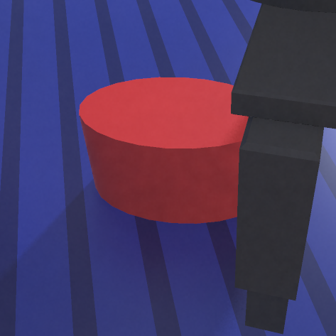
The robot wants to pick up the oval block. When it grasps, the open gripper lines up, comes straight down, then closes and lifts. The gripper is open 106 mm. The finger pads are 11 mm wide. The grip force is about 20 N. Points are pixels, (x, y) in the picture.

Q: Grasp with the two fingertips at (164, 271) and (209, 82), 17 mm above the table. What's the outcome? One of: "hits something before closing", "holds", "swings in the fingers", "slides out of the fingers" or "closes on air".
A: holds
